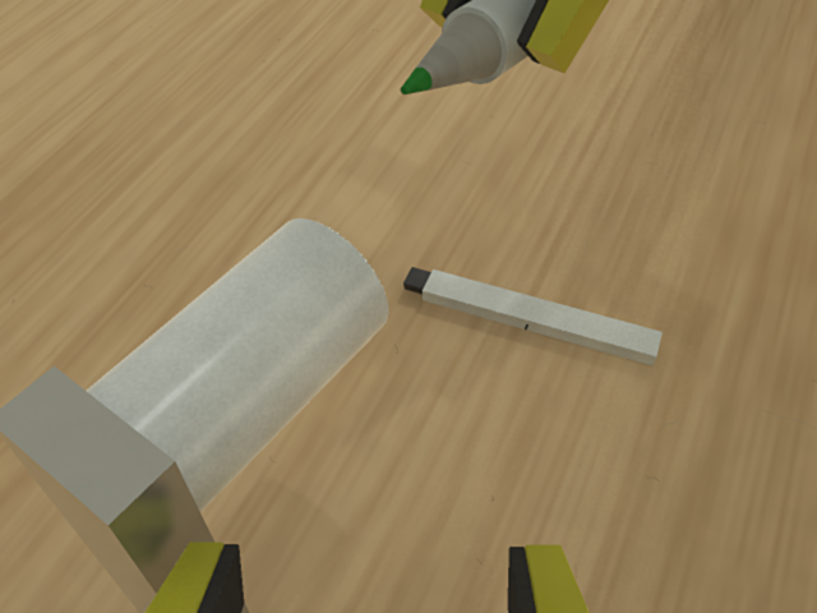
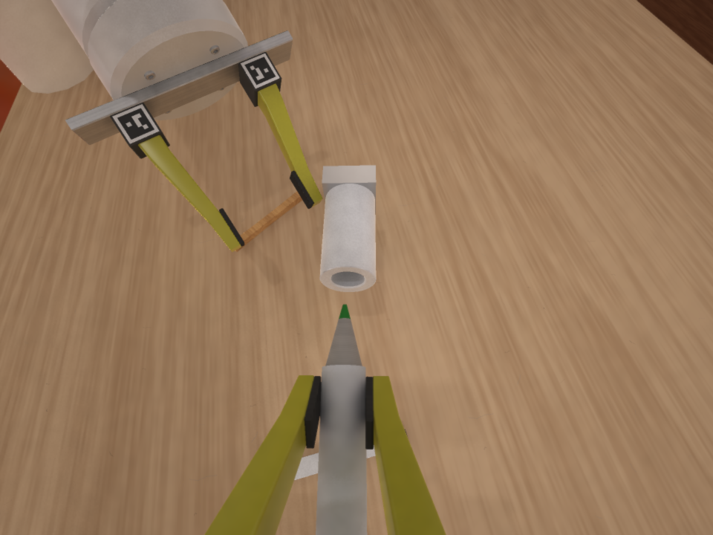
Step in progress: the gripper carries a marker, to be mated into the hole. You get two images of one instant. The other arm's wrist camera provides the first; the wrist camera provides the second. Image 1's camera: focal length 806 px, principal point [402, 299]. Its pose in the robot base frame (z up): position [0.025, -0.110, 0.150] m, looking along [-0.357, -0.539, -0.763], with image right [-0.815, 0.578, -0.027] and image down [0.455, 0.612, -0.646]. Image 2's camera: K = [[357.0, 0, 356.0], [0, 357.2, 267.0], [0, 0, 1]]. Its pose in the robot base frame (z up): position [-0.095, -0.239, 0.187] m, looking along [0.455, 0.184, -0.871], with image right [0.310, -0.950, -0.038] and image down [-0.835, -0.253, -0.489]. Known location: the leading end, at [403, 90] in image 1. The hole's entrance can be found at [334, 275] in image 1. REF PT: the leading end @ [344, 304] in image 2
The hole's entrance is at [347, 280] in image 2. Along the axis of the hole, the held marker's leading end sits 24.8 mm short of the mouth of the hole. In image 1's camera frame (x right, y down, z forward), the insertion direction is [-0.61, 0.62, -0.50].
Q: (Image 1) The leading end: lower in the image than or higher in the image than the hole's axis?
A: higher

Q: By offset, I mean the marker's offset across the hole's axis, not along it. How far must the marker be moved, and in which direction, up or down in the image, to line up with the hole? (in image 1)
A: 17.7 mm down

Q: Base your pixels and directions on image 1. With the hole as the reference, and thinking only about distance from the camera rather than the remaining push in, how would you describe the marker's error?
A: Closer to the camera than the target

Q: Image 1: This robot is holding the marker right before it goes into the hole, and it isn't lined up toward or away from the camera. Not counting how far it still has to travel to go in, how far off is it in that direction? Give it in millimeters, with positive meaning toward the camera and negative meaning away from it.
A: +21.5 mm

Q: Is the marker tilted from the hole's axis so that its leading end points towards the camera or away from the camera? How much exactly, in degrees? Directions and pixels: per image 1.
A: 6° towards
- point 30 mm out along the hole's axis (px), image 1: [426, 191]
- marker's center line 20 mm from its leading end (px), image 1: [463, 52]
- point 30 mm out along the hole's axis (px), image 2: [346, 340]
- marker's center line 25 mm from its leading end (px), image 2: [343, 372]
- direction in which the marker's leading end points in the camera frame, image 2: [0.00, -0.93, 0.38]
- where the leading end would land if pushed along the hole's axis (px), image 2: [346, 249]
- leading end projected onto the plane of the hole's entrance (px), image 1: [314, 162]
